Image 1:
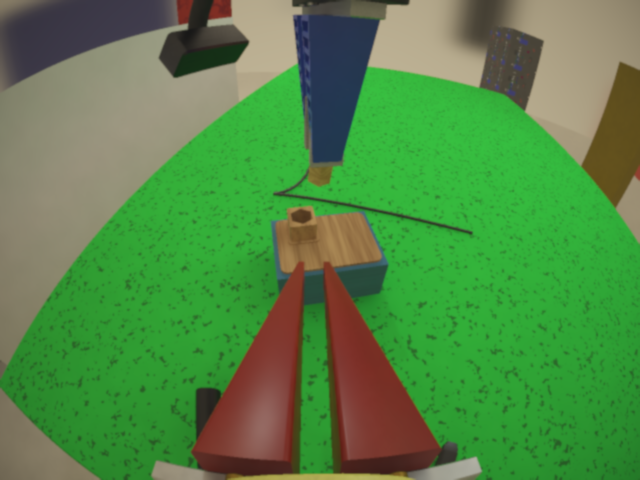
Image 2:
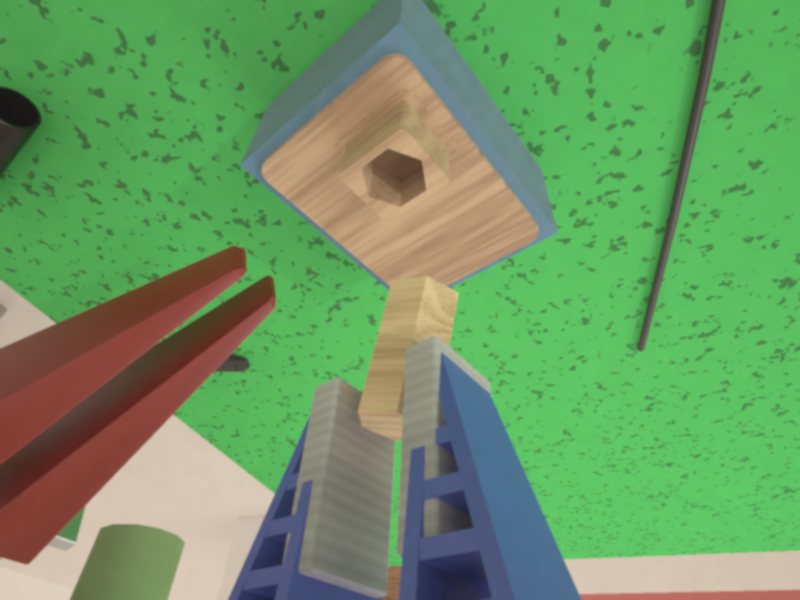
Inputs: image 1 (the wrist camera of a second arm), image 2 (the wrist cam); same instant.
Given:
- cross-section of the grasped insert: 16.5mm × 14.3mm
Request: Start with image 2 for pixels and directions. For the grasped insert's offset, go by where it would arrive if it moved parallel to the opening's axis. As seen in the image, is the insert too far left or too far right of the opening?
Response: Too far right
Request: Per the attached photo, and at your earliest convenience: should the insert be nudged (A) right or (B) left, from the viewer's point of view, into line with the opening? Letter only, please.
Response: B
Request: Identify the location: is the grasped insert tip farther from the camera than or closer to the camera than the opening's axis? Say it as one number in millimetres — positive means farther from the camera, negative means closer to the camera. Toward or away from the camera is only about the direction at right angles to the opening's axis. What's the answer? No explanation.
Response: 8.7
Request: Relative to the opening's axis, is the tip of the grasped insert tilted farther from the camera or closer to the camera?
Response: Closer
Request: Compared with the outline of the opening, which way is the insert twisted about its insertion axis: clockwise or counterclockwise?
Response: It's twisted clockwise.
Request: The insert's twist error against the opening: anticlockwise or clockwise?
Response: The twist error is clockwise.
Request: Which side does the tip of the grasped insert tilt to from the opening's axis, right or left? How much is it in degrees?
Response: Right, 9 deg
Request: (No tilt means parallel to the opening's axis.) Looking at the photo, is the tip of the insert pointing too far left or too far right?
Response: It's pointing too far right.
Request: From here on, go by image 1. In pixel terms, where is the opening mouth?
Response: (301, 216)
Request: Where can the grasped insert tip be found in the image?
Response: (319, 178)
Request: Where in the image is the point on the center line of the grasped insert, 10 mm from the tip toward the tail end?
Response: (320, 167)
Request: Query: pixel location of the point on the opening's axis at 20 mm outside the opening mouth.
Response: (301, 193)
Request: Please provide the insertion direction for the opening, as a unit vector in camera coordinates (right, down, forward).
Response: [-0.02, 0.72, 0.70]
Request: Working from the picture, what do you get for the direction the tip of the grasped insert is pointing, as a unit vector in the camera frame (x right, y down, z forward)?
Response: [-0.11, 0.53, 0.84]
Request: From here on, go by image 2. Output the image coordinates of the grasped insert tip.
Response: (424, 294)
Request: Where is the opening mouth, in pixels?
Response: (394, 179)
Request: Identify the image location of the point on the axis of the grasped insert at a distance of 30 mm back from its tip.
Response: (395, 426)
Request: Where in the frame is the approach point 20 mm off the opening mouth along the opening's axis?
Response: (389, 231)
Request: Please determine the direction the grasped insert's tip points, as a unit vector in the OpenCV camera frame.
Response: [0.21, -0.84, 0.51]
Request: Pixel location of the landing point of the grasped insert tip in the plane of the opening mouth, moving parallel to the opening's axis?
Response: (425, 209)
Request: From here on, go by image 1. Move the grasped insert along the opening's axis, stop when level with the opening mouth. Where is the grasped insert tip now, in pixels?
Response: (318, 213)
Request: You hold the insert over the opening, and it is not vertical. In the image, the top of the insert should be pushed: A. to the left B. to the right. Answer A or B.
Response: A
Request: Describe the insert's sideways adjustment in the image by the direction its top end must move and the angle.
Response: Left, 5°
